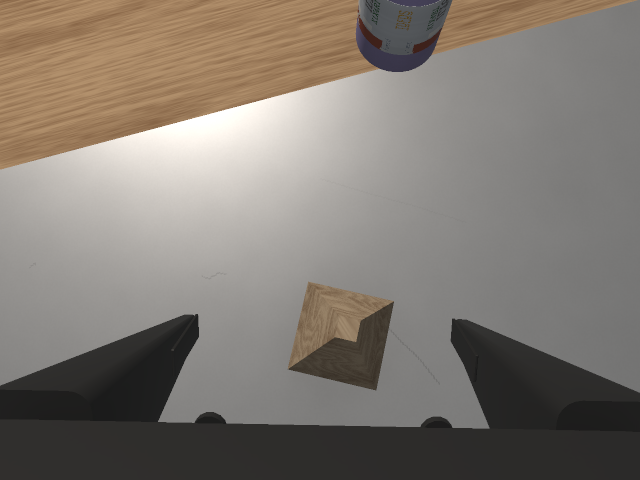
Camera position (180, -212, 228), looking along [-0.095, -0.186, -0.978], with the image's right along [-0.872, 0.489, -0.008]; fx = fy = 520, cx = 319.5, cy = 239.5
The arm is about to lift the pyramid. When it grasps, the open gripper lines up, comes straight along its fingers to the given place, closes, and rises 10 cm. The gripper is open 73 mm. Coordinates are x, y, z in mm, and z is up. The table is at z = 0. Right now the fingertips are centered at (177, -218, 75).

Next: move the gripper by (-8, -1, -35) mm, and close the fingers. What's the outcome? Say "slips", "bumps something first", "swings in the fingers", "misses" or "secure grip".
secure grip

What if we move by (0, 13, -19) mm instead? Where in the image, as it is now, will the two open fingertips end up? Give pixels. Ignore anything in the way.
(230, 363) and (458, 367)

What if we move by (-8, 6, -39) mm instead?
(252, 334) and (453, 337)

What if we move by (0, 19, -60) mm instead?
(255, 374) and (440, 377)

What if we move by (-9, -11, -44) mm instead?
(234, 293) and (427, 296)

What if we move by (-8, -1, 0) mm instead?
(220, 308) and (470, 313)

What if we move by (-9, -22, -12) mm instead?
(202, 251) and (429, 255)
